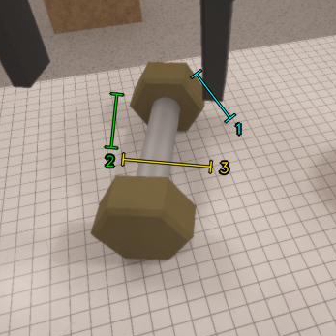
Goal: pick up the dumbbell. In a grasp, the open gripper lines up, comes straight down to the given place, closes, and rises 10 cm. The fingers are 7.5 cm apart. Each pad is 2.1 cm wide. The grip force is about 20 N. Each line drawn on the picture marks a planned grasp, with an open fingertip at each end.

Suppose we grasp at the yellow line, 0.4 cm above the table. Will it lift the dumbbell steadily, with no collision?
Yes.
